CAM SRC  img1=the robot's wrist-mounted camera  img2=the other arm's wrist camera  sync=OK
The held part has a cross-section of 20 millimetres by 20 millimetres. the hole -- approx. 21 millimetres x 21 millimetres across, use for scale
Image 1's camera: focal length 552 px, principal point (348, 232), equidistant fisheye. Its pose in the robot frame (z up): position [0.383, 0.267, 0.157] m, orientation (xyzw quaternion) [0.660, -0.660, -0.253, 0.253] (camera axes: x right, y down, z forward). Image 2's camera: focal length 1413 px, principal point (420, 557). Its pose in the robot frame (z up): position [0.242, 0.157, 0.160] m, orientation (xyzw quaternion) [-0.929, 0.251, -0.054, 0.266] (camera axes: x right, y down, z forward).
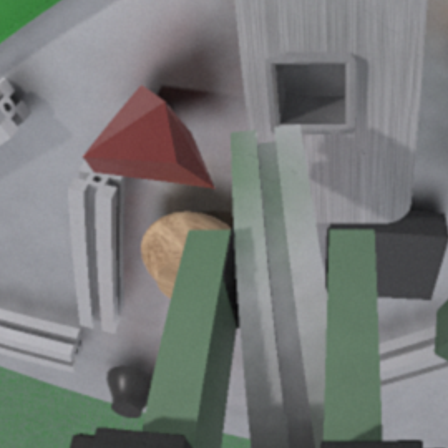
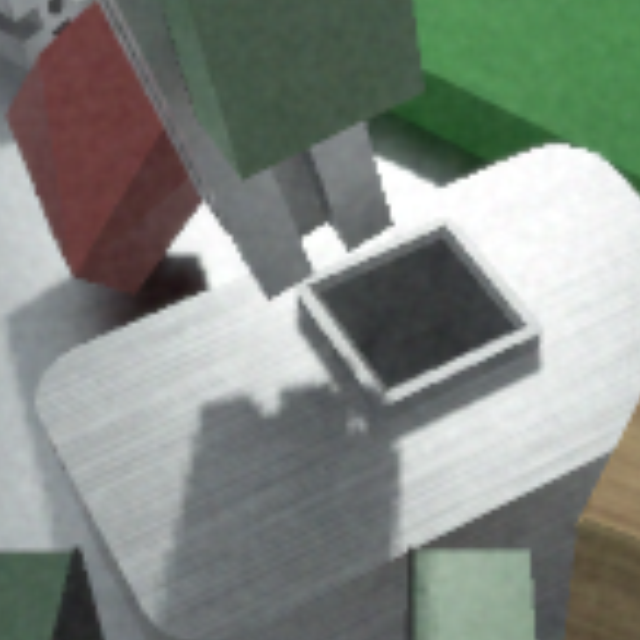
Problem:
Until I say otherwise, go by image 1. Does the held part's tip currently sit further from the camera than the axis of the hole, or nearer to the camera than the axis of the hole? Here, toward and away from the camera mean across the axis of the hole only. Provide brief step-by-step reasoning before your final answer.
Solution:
Image 1: leading end at (268, 152), hole at (311, 96)
Image 2: leading end at (296, 210), hole at (416, 305)
Let g be the gap along the axis, d the offset away from image 1's camera, and s the offset to the right in image 1
s ≈ -10.0 mm
In image 1 it looks 17.9 mm out along the axis: 0.47 g + 0.88 d + 0.05 s = 17.9
In image 2 it looks 13.8 mm out along the axis: 0.66 g - 0.2 d - 0.72 s = 13.8
Solving: g = 14.1 mm, d = 13.4 mm
Final answer: further
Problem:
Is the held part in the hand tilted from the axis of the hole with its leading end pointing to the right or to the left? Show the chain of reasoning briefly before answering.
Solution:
Leading end at (268, 152)
50 mm back along its center line: (283, 299)
If it were straight, that would be at (244, 274)
The difference has a component of 42.5 px to the right
At about 4.23 px/mm, that's 42.5 / 4.23 = 10.0 mm
Its back end leans asin(10.0 / 50) = 12° that way, so its leading end points to the left
Final answer: left
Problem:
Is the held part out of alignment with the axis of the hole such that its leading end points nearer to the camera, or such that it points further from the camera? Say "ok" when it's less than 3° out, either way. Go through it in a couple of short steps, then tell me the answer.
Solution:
Leading end at (268, 152)
50 mm back along its center line: (283, 299)
If it were straight, that would be at (244, 274)
The difference has a component of 23.9 px further from the camera
At about 2.82 px/mm, that's 23.9 / 2.82 = 8.5 mm
Its back end leans asin(8.5 / 50) = 10° that way, so its leading end points nearer to the camera
Final answer: nearer
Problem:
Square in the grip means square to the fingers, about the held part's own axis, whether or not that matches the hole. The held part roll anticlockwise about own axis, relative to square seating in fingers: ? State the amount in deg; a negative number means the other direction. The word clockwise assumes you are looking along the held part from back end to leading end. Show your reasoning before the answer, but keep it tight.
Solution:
Across its leading end, its midline runs from (235, 156) to (301, 148)
Square in the fingers, that would run from (235, 157) to (301, 148)
So it's rolled about 1° clockwise
Final answer: -1
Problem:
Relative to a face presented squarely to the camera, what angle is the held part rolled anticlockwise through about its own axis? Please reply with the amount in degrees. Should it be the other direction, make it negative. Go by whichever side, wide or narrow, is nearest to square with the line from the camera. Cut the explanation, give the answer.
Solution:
1
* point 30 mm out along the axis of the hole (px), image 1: (305, 150)
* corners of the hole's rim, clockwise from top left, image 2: (317, 287), (442, 232), (517, 324), (387, 384)
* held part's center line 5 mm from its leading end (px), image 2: (287, 190)
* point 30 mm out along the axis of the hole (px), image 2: (407, 145)
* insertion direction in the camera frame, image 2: [0.03, 0.52, 0.85]
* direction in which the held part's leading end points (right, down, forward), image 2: [0.13, 0.29, 0.95]
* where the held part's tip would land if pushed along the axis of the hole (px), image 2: (306, 280)
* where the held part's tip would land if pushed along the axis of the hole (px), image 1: (273, 128)
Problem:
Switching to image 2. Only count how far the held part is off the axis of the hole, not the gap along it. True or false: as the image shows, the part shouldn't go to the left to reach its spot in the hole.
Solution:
True
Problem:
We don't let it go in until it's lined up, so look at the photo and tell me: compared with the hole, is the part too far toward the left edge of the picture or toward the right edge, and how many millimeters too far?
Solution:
Toward the left edge, 15.3 mm
